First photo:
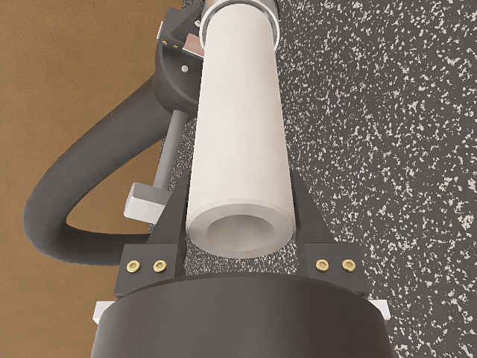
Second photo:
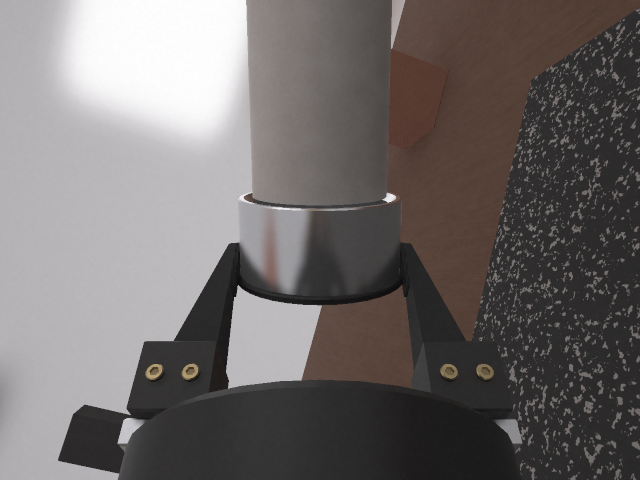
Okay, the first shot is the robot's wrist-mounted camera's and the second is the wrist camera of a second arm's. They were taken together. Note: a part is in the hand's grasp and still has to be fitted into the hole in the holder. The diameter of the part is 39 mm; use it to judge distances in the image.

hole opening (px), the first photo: (239, 37)
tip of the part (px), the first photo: (239, 37)
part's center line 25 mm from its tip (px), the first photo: (239, 60)
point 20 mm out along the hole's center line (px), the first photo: (239, 55)
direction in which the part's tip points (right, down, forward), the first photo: [0.00, -0.77, 0.64]
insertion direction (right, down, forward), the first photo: [0.00, -0.77, 0.64]
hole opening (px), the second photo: (320, 196)
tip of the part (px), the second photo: (319, 195)
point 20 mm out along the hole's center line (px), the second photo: (320, 126)
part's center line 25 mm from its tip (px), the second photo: (319, 106)
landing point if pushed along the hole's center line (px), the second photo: (319, 196)
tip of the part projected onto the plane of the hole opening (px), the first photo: (239, 36)
